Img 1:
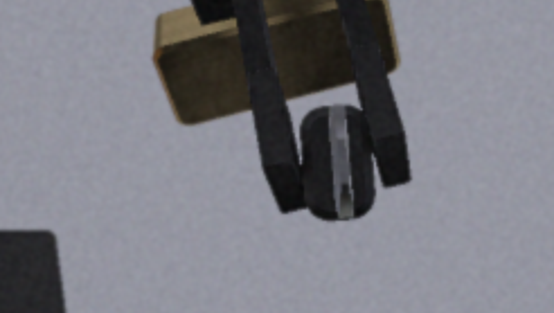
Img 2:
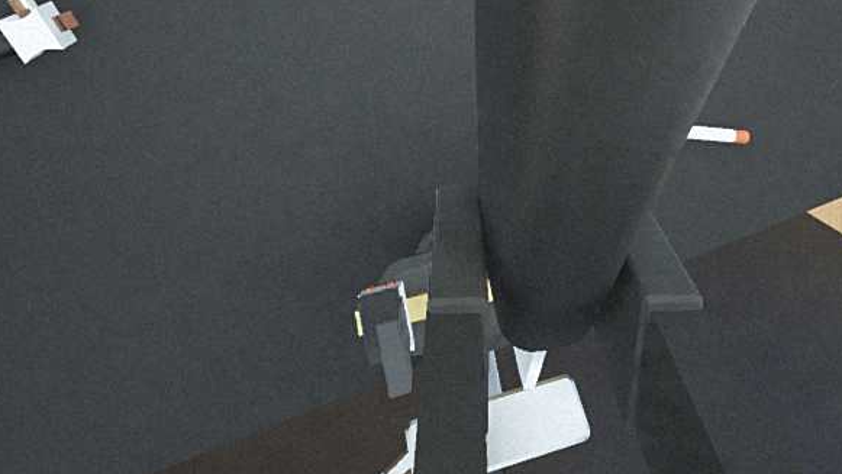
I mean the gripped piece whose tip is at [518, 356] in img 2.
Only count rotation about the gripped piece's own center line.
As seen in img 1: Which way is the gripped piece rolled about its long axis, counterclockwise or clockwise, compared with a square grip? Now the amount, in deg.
clockwise, 9°
